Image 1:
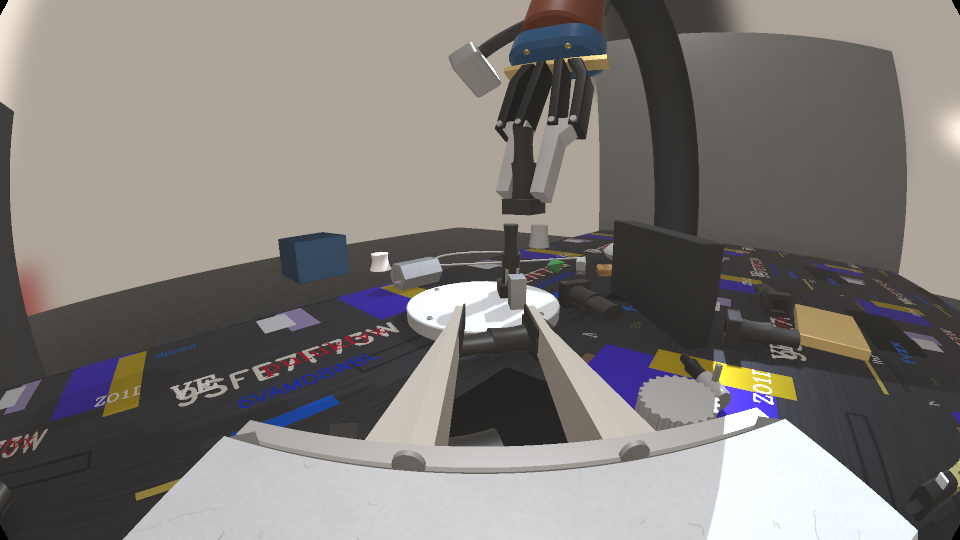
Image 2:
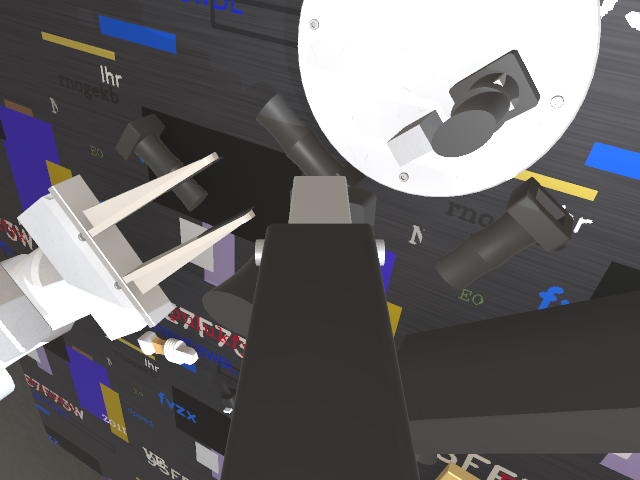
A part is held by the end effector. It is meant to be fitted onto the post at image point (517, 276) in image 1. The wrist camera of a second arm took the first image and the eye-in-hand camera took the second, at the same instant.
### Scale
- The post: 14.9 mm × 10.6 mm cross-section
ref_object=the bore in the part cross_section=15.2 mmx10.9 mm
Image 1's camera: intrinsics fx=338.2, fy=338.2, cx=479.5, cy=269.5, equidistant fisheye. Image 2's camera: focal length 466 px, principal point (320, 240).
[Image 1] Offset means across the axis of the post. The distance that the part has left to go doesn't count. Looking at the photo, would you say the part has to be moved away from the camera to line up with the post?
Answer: Yes
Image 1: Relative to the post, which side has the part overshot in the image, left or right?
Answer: Right
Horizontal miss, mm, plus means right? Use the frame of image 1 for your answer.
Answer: 4.6 mm
